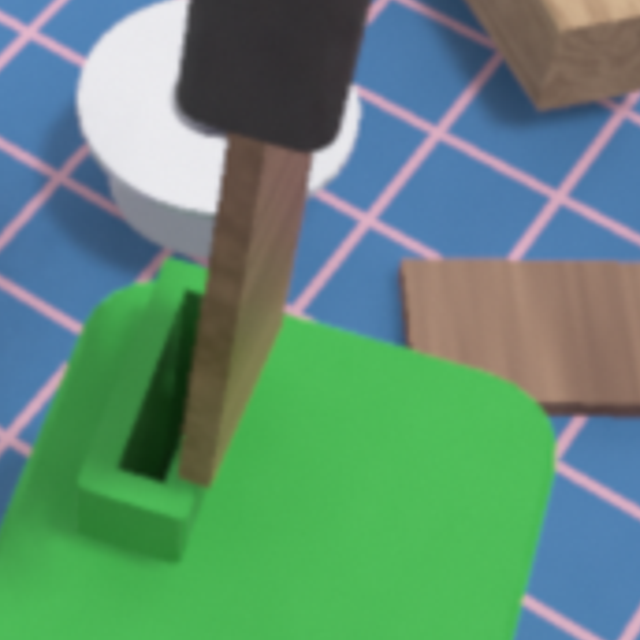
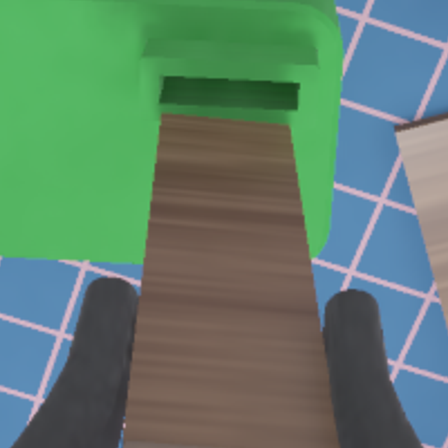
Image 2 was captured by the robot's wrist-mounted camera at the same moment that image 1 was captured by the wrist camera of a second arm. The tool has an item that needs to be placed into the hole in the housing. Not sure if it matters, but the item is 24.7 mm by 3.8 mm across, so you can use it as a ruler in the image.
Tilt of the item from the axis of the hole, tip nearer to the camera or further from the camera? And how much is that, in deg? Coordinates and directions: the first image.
2° nearer
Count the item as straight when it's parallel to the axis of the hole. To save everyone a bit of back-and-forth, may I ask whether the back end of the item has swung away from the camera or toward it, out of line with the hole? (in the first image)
Away
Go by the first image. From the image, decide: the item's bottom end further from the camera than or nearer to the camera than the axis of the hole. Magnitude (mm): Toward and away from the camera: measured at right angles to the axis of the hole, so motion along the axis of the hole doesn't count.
2 mm nearer
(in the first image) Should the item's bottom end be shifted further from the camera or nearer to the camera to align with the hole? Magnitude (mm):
2 mm further
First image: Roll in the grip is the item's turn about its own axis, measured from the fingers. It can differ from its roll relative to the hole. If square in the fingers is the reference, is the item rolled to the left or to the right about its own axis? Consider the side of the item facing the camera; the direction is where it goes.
left
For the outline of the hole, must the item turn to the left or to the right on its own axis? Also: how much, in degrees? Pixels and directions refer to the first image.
4° right
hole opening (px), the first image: (175, 383)
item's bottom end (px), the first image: (231, 400)
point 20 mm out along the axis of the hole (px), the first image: (187, 285)
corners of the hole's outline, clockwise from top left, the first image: (185, 288), (231, 301), (164, 484), (115, 469)
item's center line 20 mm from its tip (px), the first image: (248, 296)
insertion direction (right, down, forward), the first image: [0.00, 0.59, 0.81]
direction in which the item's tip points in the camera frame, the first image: [-0.01, 0.62, 0.79]
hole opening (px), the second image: (228, 93)
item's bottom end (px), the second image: (224, 127)
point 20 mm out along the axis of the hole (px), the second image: (225, 135)
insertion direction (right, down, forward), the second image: [0.02, -0.32, 0.95]
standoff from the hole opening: 1 mm
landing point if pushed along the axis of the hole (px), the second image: (224, 126)
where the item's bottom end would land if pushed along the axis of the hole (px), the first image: (230, 403)
